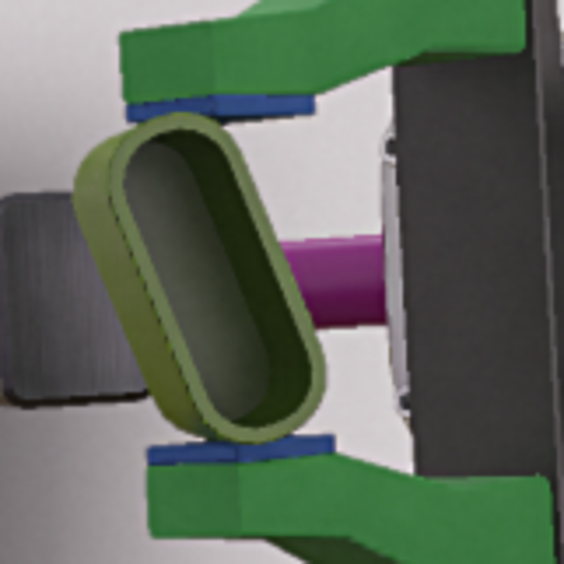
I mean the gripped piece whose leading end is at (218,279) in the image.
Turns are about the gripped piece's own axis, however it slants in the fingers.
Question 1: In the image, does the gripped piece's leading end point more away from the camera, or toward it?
toward
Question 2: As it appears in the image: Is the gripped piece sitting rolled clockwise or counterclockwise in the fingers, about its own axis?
counterclockwise
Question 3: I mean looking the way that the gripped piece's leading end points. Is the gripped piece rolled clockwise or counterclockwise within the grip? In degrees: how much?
19° clockwise
